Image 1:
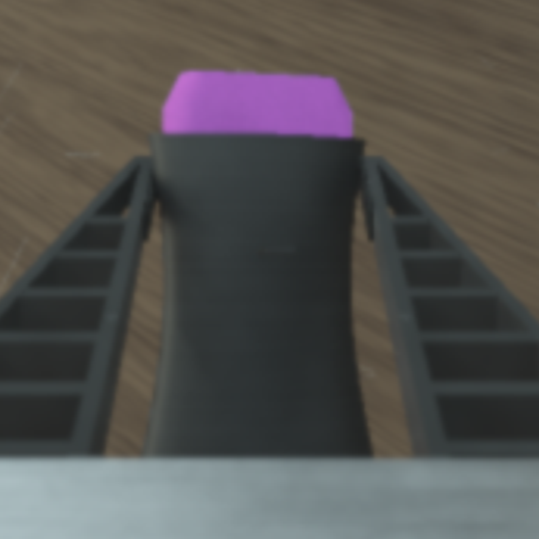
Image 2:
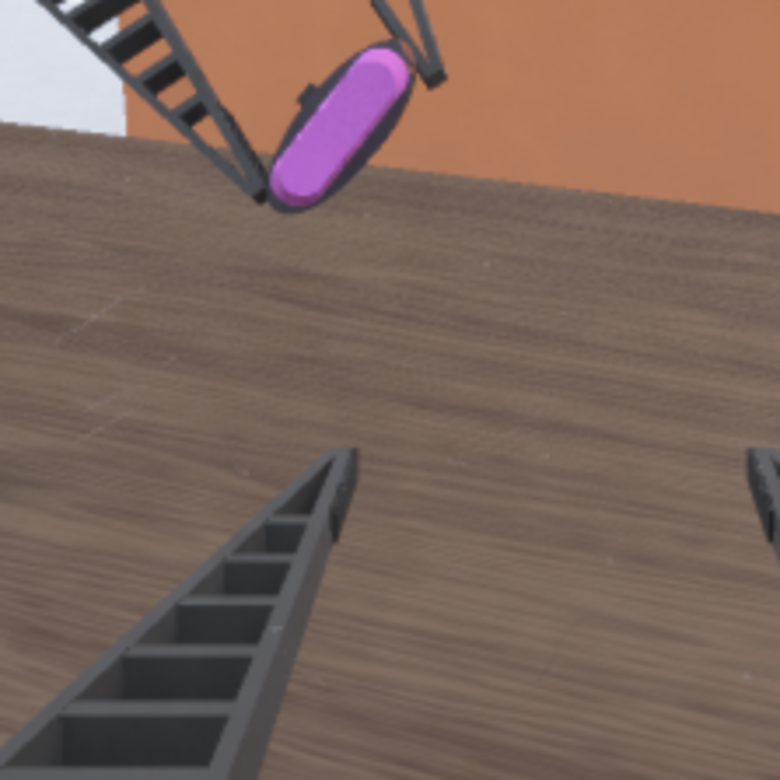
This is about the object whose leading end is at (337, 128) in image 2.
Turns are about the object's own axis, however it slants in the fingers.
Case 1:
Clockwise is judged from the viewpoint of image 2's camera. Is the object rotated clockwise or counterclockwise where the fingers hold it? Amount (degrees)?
17.9° counterclockwise
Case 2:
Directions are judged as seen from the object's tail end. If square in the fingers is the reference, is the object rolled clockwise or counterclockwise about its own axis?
clockwise
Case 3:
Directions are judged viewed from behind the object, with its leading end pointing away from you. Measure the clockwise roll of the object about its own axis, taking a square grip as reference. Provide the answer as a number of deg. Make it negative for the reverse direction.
+17.9
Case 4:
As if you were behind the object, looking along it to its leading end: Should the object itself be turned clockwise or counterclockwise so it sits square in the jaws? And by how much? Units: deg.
17.9° counterclockwise
